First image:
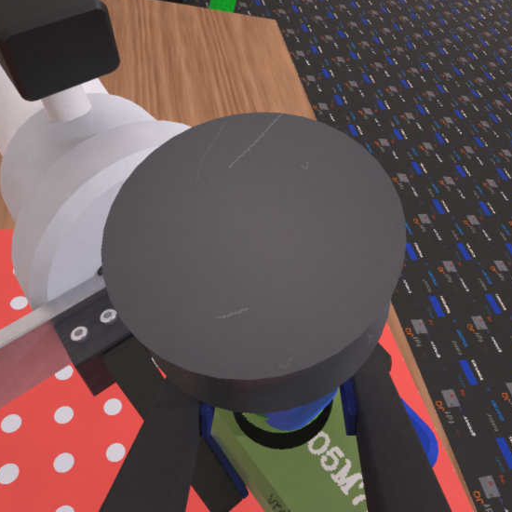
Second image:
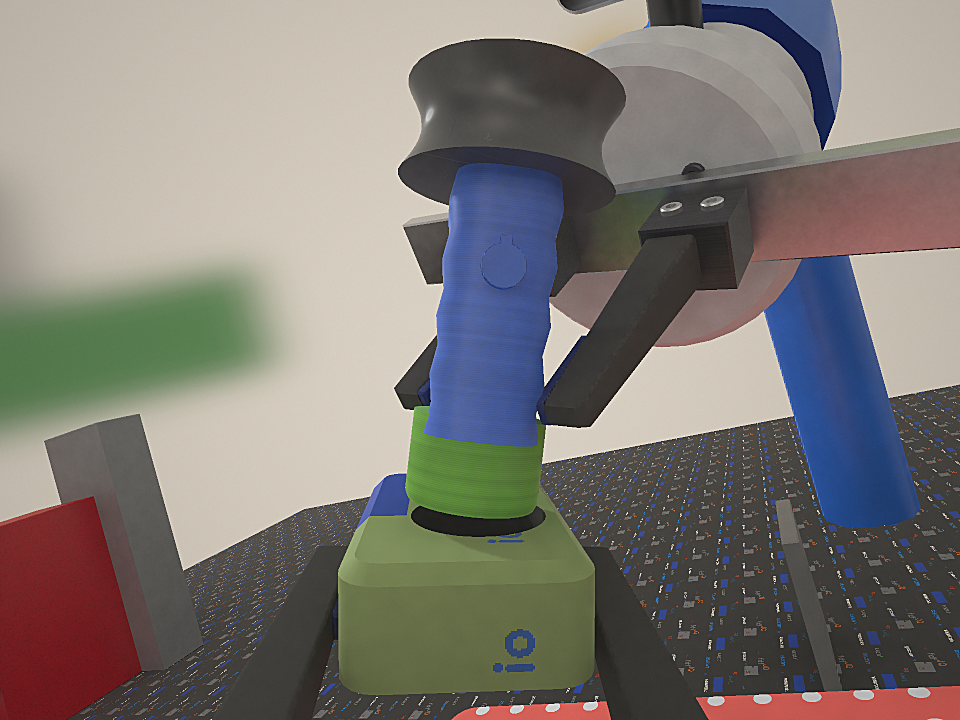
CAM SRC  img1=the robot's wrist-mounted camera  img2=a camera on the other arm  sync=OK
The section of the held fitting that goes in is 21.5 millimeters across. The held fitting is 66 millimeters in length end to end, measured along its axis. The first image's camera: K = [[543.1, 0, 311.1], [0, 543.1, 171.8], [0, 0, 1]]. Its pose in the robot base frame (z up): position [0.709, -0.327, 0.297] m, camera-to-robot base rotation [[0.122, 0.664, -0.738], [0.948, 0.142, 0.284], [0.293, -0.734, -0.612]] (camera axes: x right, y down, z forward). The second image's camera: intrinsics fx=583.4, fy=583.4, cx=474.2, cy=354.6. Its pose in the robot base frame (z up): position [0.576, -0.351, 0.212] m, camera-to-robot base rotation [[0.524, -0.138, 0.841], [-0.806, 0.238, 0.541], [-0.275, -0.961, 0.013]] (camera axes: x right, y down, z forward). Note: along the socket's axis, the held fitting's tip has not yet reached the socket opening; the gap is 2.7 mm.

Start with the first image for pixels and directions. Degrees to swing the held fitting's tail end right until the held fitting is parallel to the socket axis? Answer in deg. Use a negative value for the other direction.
3

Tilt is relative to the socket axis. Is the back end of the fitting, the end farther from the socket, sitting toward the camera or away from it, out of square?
Toward the camera

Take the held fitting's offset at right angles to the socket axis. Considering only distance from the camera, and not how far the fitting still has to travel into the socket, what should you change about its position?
Move it closer to the camera

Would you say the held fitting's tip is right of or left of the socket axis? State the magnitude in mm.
0.1 mm left

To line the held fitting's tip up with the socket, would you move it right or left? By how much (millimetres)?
0.1 mm right
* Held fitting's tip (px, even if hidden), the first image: x=282, y=379
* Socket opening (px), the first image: x=282, y=394
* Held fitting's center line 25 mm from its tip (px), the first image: x=275, y=340
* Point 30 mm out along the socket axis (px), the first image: x=284, y=331
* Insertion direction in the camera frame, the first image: [-0.05, 0.67, 0.74]
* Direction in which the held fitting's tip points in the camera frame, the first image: [0.01, 0.59, 0.81]
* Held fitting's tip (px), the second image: x=470, y=500
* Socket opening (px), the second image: x=478, y=513
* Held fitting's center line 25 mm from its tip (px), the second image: x=487, y=347
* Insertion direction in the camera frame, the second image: [0.00, 1.00, 0.03]
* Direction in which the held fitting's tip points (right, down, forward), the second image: [-0.11, 0.99, -0.02]
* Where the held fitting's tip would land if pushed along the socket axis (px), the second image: x=470, y=516
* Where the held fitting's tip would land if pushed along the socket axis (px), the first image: x=282, y=384
